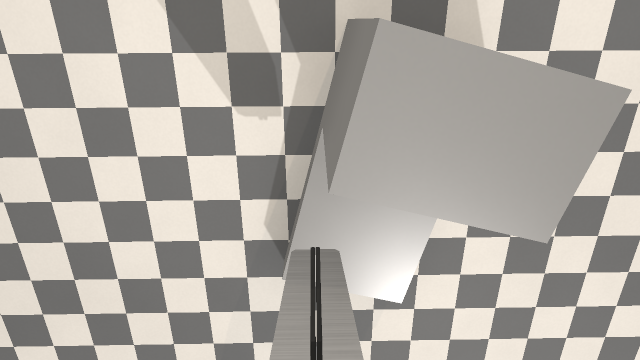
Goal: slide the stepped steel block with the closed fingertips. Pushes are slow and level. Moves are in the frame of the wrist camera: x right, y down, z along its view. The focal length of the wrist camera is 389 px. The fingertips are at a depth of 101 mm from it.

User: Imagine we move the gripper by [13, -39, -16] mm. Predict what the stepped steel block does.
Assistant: It slides, and turns clockwise by about 20° (seen from above).

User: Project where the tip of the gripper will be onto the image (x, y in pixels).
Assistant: [375, 94]

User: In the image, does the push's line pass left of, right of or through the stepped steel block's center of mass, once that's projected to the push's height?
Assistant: Left of it

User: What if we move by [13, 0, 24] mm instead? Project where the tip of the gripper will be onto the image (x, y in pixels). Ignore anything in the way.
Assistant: [356, 244]
